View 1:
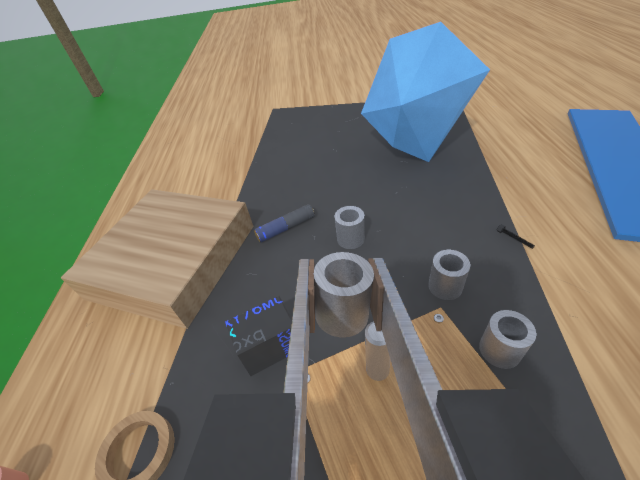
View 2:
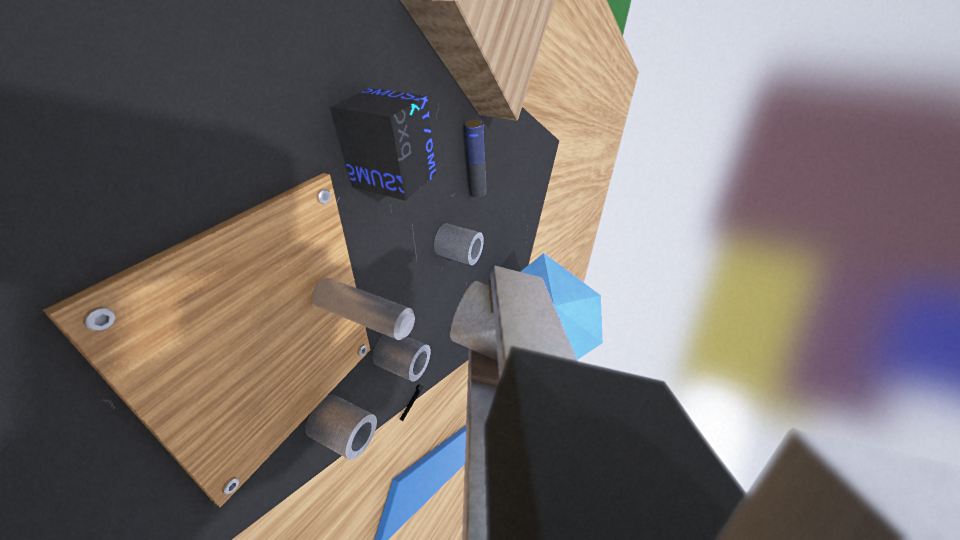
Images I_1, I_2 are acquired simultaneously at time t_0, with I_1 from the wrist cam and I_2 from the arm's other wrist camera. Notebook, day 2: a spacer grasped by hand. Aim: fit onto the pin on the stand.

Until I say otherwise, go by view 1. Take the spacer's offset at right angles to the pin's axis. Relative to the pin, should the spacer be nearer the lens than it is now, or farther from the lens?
Farther
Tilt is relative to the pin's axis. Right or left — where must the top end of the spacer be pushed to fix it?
It must be pushed to the left.
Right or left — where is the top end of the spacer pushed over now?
It is pushed over to the right.
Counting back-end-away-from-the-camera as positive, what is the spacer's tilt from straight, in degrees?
5 degrees
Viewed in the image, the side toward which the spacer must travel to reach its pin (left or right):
Right
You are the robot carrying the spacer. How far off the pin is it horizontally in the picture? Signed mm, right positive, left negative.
-14 mm
